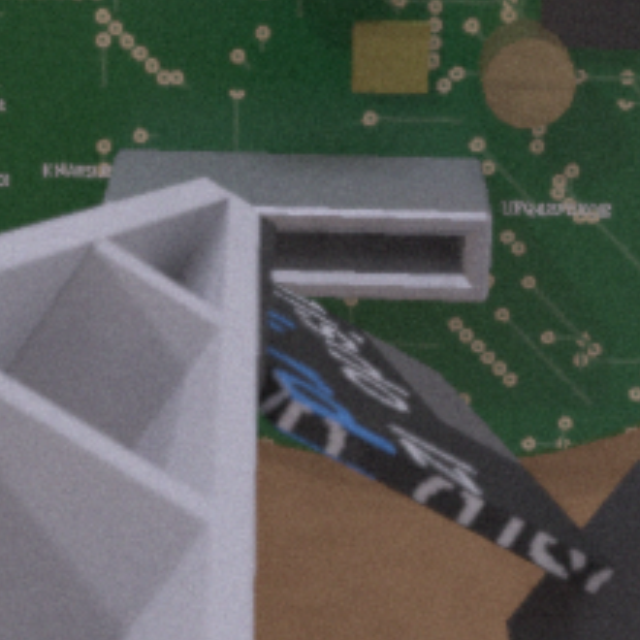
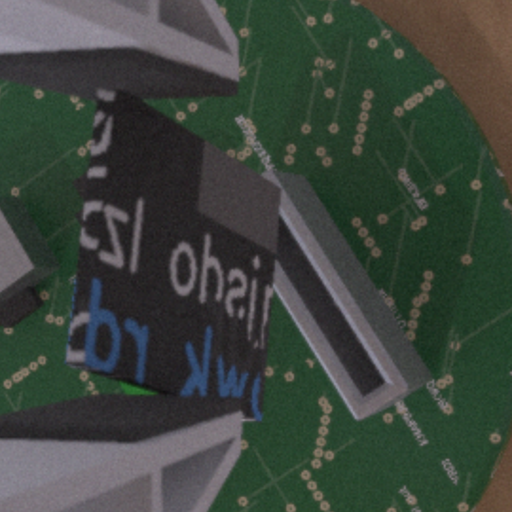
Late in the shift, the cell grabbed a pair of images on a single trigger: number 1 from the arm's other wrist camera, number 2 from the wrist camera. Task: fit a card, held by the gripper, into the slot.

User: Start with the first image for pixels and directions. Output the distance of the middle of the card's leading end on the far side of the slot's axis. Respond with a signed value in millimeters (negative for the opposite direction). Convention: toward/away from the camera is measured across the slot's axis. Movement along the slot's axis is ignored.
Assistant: -1.2
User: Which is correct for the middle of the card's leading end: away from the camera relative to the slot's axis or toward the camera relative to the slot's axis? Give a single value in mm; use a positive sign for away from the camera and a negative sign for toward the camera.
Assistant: -1.2
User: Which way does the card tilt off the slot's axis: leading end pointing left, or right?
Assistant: Left
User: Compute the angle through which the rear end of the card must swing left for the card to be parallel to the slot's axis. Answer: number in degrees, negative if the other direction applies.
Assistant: 17.0
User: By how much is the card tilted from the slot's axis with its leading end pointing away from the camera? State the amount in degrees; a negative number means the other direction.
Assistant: 0.9
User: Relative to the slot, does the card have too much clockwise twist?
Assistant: Yes.
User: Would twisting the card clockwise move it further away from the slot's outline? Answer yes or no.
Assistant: Yes
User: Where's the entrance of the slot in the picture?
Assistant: [295, 254]
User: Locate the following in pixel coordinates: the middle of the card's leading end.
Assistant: [293, 308]
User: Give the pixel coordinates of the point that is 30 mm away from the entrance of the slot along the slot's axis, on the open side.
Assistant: [288, 414]
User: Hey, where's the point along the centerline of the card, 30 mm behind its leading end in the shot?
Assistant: [440, 487]
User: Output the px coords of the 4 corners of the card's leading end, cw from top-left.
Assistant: [157, 214], [437, 371], [421, 396], [140, 241]
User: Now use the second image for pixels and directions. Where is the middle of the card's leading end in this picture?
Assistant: [263, 303]
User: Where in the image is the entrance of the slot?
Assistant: [312, 293]
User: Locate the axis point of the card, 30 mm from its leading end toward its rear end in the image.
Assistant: [104, 228]
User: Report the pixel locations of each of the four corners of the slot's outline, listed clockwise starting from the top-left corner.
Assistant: [241, 207], [264, 191], [385, 382], [361, 398]
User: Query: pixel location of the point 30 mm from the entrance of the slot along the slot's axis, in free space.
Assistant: [223, 302]
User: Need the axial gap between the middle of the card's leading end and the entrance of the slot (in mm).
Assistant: 14.6 mm
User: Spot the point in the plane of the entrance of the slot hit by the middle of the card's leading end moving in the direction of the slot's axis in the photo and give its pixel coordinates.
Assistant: [303, 299]
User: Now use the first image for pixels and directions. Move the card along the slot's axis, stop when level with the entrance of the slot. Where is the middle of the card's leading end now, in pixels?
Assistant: [297, 238]
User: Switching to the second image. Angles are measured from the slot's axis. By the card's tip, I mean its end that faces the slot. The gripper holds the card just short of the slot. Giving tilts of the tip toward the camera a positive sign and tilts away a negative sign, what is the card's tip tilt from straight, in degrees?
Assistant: +8.5°
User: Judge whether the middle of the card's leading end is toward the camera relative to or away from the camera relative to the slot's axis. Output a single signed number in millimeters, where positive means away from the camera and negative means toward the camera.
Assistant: 1.1
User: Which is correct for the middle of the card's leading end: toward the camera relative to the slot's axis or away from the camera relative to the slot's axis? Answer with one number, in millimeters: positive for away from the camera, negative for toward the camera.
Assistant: 1.1
